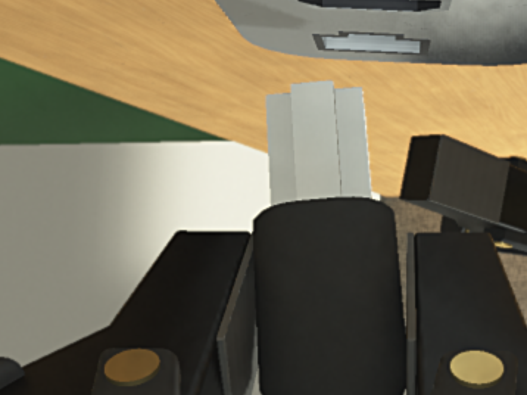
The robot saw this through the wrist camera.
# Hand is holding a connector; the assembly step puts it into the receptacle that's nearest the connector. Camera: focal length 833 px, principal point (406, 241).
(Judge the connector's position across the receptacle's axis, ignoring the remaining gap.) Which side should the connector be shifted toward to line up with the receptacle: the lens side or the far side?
the far side
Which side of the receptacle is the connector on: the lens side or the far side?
the lens side
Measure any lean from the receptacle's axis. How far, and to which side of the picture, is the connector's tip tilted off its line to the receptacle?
6° to the left
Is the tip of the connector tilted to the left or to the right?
The tip is tilted to the left.
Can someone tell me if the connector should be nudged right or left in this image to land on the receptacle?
It should be nudged right.
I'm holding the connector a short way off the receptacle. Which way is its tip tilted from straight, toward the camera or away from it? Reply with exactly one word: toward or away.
away
